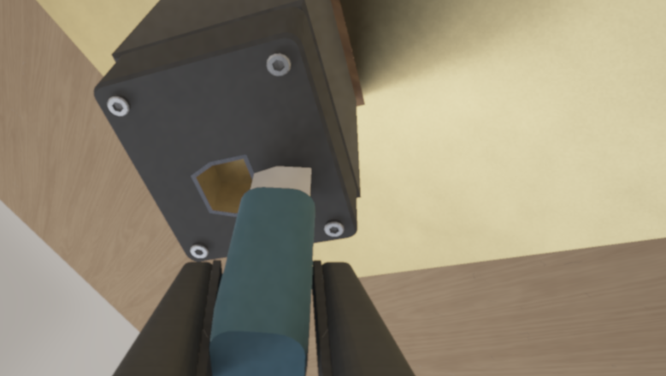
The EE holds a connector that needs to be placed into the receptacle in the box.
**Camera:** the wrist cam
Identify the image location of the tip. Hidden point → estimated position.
[282, 193]
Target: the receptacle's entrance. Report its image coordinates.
[229, 189]
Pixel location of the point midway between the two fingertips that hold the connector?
[267, 272]
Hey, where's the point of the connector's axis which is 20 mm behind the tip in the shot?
[274, 252]
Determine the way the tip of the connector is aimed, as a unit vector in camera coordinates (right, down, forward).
[0.09, -0.56, 0.83]
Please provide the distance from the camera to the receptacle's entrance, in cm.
12.4 cm
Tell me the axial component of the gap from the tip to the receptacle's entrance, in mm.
3.9
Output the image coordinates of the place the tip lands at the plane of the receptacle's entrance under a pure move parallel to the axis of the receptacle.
[283, 182]
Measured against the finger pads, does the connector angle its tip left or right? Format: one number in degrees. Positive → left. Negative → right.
-5
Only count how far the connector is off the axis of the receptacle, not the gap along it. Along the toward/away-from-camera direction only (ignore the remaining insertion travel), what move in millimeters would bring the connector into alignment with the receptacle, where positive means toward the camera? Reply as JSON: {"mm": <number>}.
{"mm": -5.5}
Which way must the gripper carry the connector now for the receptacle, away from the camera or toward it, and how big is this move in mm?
Away from the camera, 5.5 mm.
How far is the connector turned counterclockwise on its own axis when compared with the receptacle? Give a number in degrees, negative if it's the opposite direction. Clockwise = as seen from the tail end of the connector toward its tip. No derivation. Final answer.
-18
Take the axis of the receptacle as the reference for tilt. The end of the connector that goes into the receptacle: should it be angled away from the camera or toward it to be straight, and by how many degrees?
Toward the camera, 3°
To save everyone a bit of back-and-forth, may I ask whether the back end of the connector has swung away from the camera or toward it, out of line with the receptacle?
Toward
